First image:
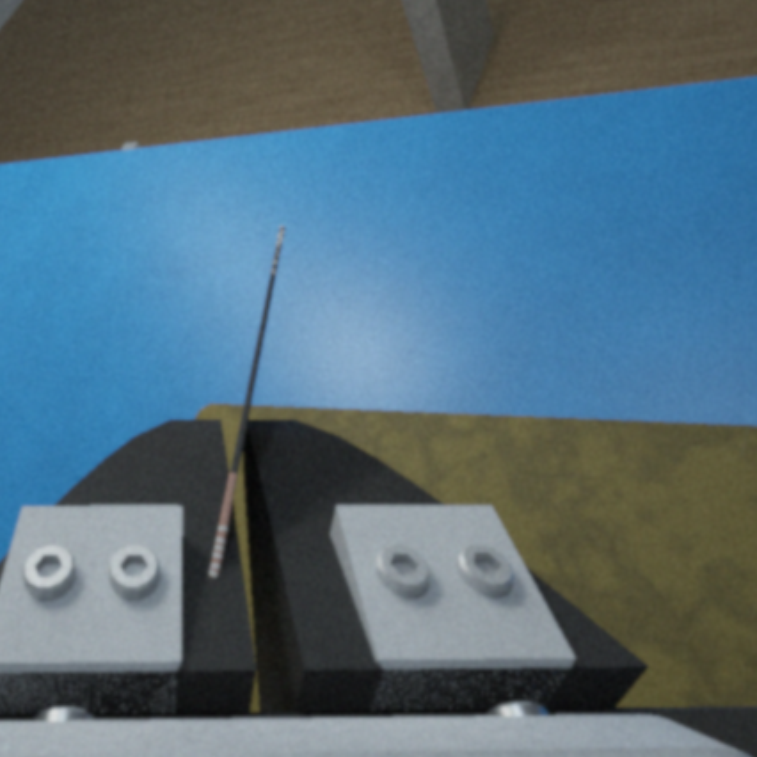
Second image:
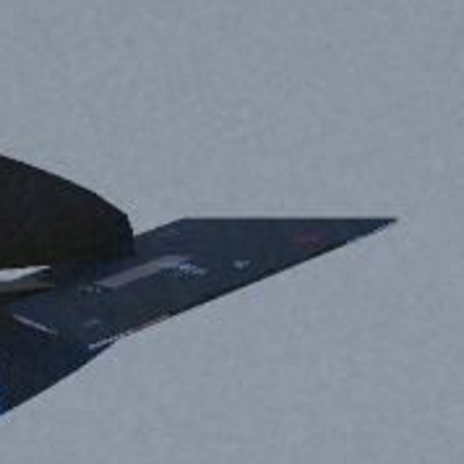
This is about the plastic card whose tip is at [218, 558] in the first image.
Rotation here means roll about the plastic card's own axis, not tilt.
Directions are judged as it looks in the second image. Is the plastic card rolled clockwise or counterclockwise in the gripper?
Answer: counterclockwise
